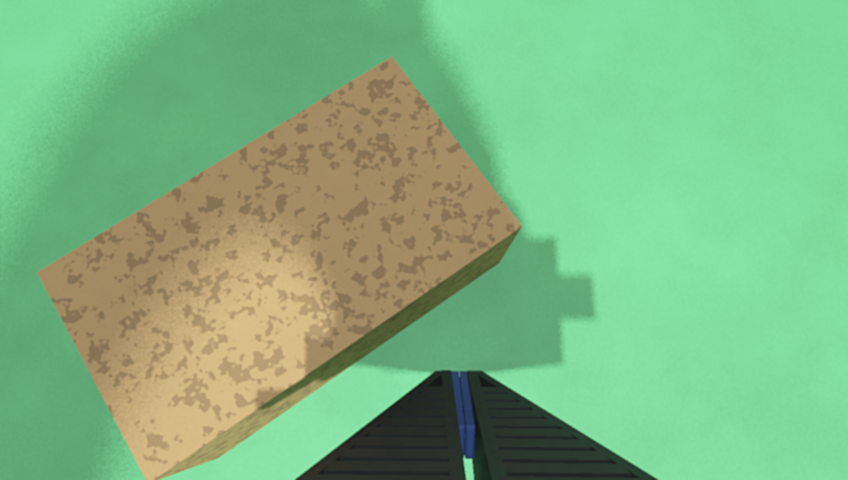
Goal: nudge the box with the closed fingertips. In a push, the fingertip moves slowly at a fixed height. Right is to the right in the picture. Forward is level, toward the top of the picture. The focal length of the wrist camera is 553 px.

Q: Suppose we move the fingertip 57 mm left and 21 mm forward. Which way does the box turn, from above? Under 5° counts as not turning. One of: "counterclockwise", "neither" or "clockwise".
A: clockwise
